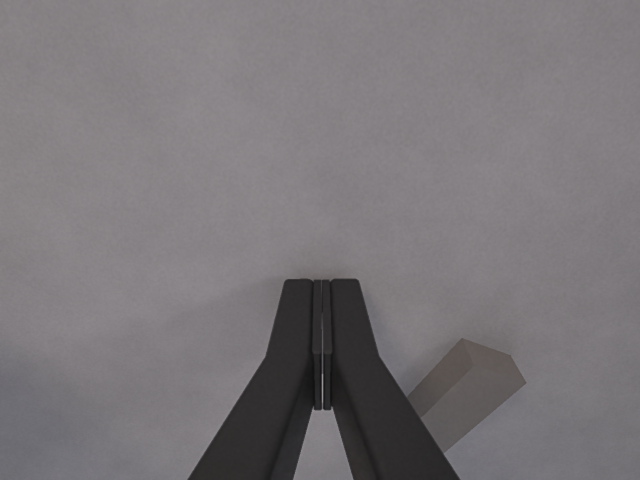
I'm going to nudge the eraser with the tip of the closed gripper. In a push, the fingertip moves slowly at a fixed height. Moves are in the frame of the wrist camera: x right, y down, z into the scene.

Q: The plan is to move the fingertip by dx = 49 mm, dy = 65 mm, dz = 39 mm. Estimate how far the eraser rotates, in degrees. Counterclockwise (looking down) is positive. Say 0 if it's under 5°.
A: 40
